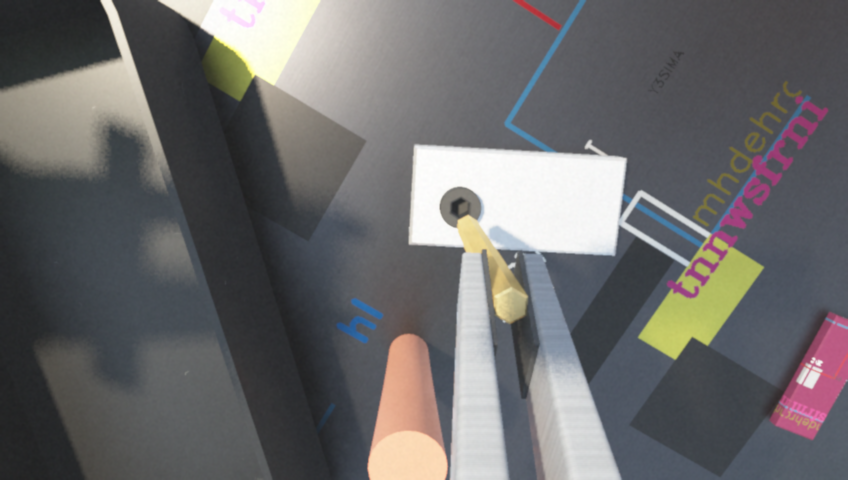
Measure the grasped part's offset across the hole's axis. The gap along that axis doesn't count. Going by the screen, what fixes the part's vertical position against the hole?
Bring it higher
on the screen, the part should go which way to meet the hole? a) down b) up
b
